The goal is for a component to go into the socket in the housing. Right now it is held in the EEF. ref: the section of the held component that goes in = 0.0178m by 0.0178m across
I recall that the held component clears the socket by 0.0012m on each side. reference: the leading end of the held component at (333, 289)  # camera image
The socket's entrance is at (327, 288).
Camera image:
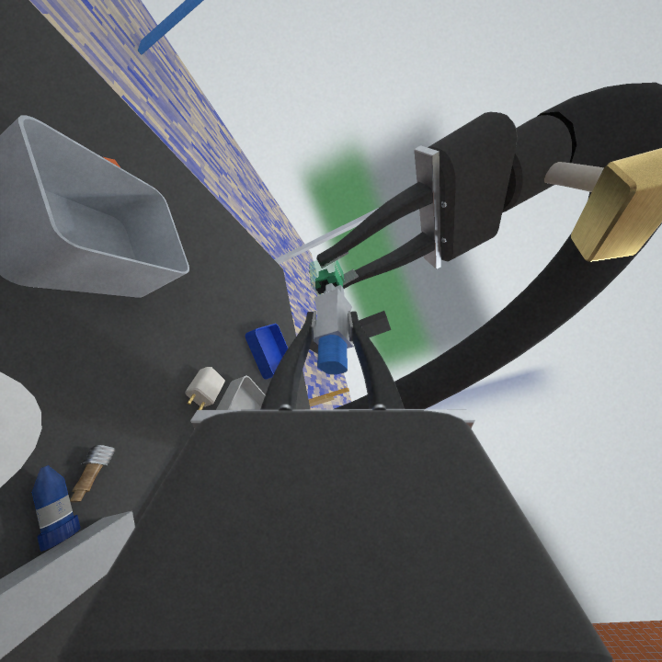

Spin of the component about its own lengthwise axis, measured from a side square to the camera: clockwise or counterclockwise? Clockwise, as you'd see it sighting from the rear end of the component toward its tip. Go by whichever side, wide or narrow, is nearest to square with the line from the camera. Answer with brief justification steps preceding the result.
Across its tip, its midline runs from (325, 293) to (342, 286)
Square to the camera, that would run from (324, 289) to (343, 290)
So it's rolled about 30° counterclockwise
Final answer: Counterclockwise

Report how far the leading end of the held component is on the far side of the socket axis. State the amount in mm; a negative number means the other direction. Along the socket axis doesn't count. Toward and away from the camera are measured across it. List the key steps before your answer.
Tip at (333, 289), socket at (327, 288)
Gap along the axis ≈ 5.0 mm
Pushed straight in, it lands at (333, 286)
Its miss has a component of 2.1 px to the near side
Scale that way ≈ 0.82 px/mm
Offset = 2.1 / 0.82 = 2.6 mm
Final answer: -2.6

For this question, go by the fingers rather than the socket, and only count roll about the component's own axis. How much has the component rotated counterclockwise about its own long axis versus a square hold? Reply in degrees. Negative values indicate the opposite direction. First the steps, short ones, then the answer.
Across its tip, its midline runs from (325, 293) to (342, 286)
Square in the fingers, that would run from (324, 289) to (343, 290)
So it's rolled about 30° counterclockwise
Final answer: 30

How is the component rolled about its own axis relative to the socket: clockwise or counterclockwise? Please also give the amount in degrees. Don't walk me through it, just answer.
Counterclockwise, 8°

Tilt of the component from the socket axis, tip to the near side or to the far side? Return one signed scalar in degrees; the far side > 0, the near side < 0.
-2

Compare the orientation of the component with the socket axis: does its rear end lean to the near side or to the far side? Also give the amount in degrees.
Far side, 2°

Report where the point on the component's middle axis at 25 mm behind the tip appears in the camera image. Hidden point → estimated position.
(333, 312)

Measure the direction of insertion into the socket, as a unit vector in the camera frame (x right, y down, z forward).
[-0.02, -0.81, 0.58]

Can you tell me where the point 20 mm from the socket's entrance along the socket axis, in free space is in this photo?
(327, 304)

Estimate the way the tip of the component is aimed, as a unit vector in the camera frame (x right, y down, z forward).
[0.02, -0.84, 0.55]

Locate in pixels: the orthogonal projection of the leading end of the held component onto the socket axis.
(327, 292)

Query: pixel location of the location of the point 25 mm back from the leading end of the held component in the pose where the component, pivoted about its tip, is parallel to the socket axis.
(334, 311)
